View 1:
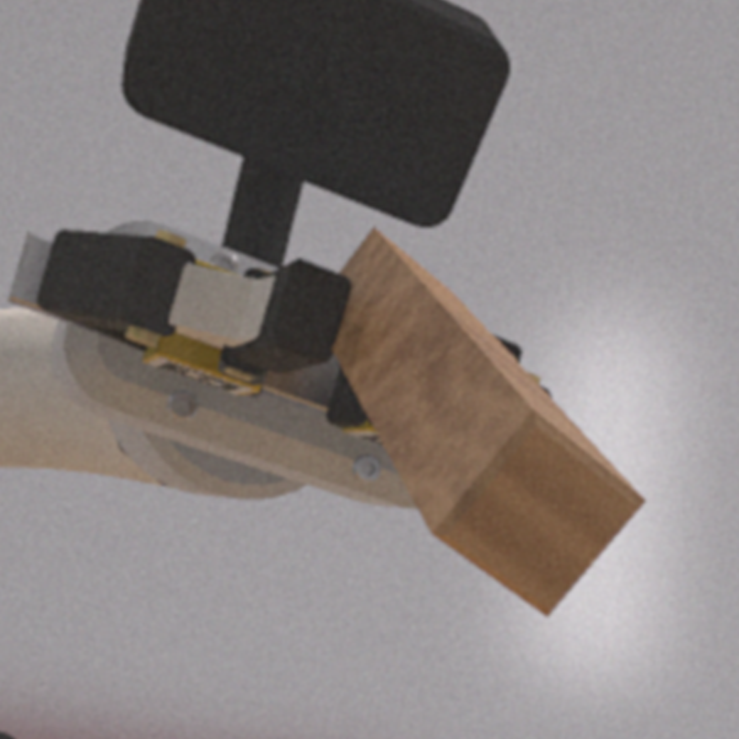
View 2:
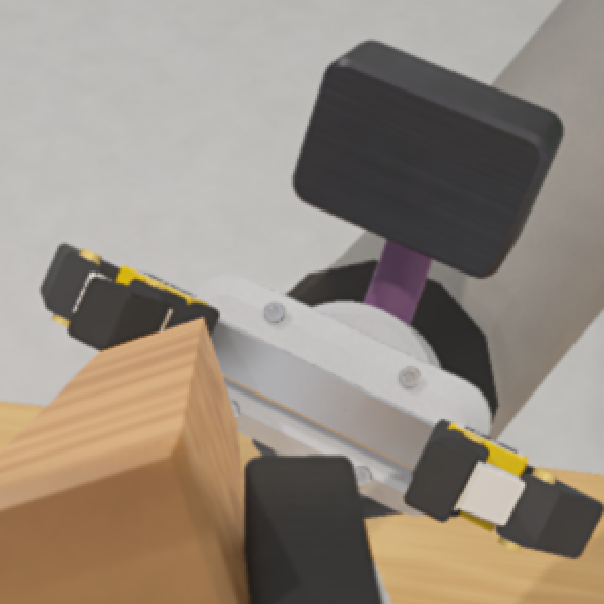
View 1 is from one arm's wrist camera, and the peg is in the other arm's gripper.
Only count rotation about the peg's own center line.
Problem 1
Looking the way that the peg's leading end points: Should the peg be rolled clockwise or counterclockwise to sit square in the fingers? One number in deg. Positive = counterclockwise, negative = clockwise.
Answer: -17
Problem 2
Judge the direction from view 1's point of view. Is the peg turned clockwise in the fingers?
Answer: yes
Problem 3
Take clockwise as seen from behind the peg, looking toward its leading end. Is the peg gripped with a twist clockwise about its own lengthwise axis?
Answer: no
